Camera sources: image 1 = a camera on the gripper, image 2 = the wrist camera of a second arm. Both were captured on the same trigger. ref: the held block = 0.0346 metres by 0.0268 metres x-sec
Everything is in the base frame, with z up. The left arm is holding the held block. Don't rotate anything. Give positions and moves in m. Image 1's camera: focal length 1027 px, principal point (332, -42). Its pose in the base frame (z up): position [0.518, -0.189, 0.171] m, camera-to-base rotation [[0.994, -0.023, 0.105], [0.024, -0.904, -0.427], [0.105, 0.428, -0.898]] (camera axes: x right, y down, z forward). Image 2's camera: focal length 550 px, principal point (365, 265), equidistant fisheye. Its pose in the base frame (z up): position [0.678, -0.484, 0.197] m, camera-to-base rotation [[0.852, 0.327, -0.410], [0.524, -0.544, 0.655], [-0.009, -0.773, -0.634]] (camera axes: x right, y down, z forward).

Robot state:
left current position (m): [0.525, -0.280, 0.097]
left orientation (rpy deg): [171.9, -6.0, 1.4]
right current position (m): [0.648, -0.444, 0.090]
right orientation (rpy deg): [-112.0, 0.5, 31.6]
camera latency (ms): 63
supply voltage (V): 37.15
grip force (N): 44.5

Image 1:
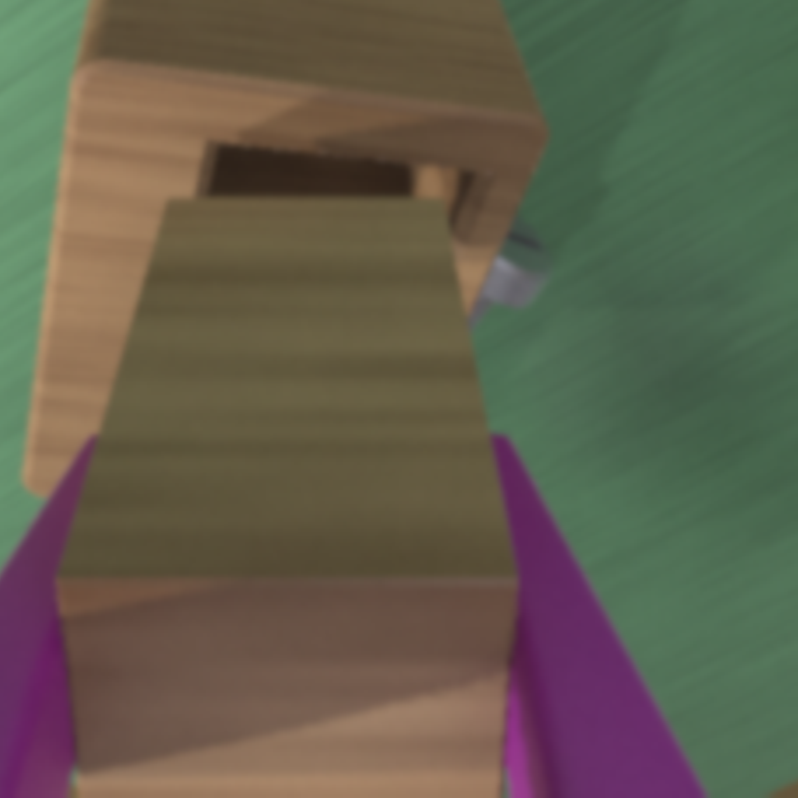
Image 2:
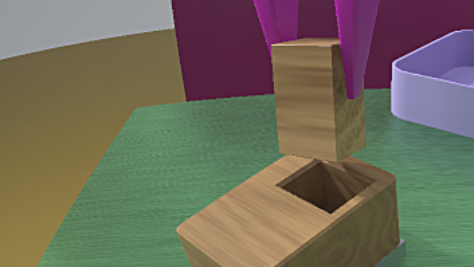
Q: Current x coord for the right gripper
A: 0.648 m
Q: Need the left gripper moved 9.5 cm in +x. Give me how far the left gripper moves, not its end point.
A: [0.095, 0.000, 0.000]
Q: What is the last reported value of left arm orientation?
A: [171.9, -6.0, 1.4]
